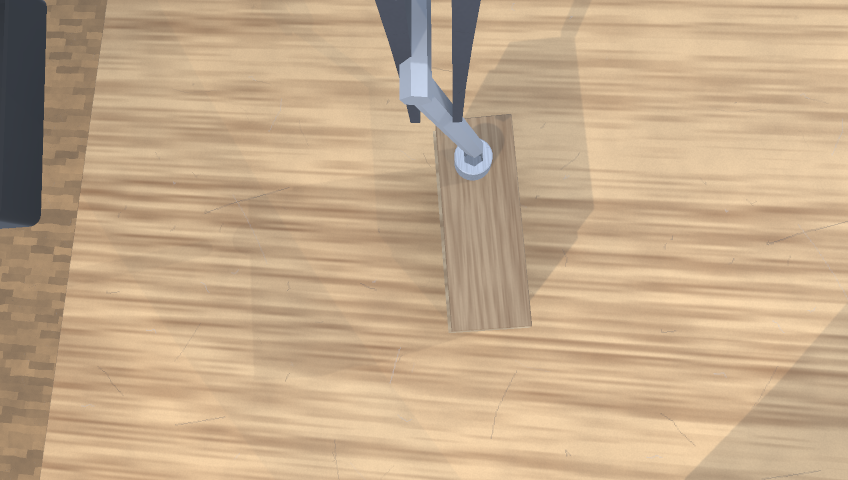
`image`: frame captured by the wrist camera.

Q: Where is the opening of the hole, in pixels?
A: (473, 155)
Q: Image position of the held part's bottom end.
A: (474, 148)
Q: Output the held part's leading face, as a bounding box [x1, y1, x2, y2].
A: [467, 140, 481, 156]
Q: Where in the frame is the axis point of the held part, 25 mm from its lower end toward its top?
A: (460, 133)
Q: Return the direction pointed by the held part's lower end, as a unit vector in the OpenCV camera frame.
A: [0.28, 0.00, 0.96]
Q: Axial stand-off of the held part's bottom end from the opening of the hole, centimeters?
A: 1.18 cm
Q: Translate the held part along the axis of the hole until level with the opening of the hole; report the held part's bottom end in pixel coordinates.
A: (473, 157)
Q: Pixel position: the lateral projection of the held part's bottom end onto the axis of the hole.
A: (474, 146)
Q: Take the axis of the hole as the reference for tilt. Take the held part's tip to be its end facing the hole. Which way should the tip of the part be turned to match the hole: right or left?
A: Left
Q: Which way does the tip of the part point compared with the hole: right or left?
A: Right
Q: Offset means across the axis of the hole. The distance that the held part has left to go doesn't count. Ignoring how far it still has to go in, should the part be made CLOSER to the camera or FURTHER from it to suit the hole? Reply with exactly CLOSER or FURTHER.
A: FURTHER
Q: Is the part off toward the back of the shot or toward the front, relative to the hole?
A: Toward the front
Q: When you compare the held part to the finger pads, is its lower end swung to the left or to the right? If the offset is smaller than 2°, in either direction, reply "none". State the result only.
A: right
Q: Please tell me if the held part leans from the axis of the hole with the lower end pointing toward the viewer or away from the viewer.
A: away
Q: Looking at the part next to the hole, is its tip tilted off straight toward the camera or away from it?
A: Its tip is tilted off away from the camera.
